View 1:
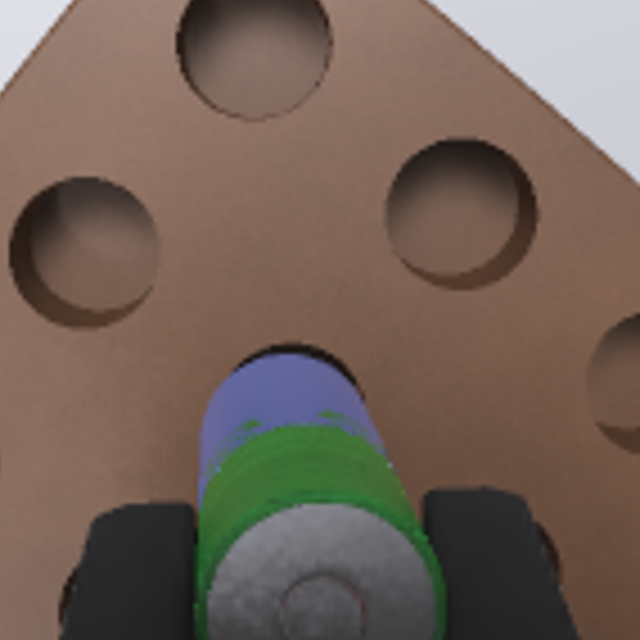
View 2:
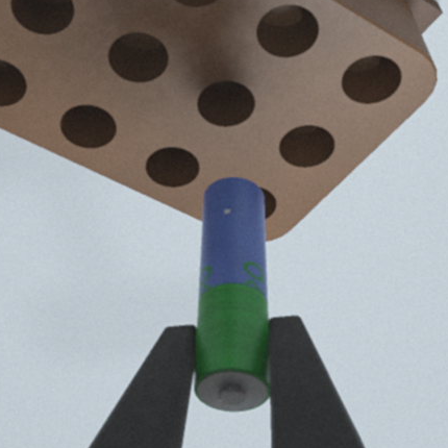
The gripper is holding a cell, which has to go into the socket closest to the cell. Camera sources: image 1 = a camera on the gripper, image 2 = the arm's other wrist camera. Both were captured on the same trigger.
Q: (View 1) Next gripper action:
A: Swing the cell's tail end 2° left, pivoting on its tip. Shift the cell 1 mm right and 4 mm down in the image. Then push it straight in.
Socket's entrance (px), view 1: [291, 418]
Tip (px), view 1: [285, 437]
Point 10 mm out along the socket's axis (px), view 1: [291, 437]
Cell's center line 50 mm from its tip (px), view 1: [321, 615]
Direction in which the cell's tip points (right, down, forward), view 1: [-0.10, -0.32, 0.94]
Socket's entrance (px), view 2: [226, 104]
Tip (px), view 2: [233, 197]
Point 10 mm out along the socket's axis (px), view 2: [227, 128]
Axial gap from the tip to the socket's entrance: 31 mm
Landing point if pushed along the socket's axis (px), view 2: [229, 116]
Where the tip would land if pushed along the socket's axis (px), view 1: [285, 376]
